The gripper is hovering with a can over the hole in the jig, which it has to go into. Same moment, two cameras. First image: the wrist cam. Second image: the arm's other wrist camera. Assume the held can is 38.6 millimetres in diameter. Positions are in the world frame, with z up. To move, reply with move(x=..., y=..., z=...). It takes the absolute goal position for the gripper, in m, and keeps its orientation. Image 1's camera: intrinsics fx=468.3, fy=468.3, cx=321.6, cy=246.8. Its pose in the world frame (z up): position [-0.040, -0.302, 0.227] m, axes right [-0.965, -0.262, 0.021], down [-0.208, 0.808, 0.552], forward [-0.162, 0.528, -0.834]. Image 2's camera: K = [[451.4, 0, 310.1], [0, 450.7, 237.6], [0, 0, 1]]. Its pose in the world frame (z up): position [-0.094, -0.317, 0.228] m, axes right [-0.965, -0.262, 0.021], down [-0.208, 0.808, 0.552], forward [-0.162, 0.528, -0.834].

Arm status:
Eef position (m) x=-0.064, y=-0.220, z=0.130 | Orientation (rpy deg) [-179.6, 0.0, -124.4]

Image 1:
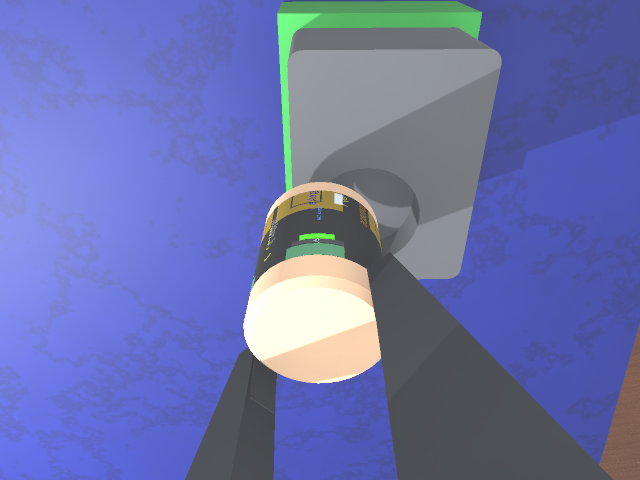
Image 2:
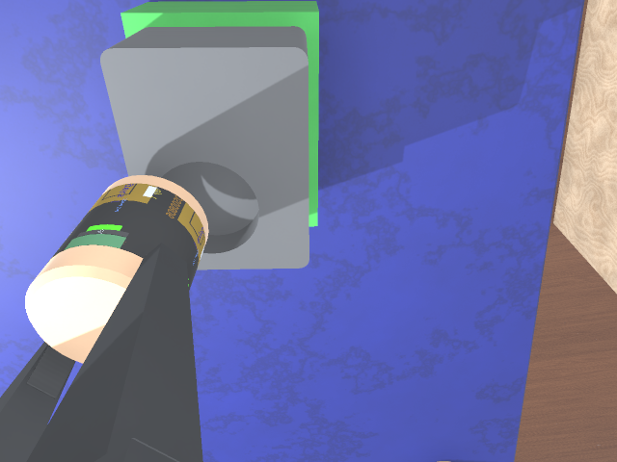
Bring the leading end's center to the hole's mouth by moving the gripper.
move(x=-0.080, y=-0.222, z=0.120)
